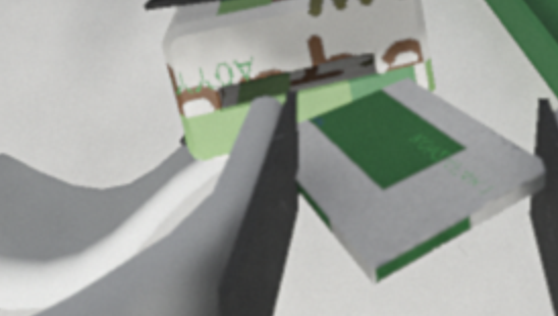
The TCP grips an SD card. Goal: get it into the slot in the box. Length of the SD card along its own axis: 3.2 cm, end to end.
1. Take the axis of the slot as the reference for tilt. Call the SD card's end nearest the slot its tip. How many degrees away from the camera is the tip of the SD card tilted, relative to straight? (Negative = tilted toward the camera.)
3.2°

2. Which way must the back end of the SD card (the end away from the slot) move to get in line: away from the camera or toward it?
Away from the camera

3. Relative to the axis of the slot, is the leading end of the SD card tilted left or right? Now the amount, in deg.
Left, 21.8°

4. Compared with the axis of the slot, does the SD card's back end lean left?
No

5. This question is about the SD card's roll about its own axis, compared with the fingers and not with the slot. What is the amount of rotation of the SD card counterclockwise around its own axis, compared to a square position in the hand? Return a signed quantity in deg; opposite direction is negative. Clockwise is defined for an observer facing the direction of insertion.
10.9

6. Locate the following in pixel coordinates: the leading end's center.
(340, 111)

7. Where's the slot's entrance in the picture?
(299, 80)

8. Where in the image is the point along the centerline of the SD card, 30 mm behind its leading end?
(460, 212)

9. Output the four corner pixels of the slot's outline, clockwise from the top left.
(216, 88), (374, 52), (378, 74), (222, 109)

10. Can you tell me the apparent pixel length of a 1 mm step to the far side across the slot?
5.7

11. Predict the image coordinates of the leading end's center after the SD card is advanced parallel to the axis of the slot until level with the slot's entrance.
(334, 74)

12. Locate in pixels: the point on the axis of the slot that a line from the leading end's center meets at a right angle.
(300, 119)
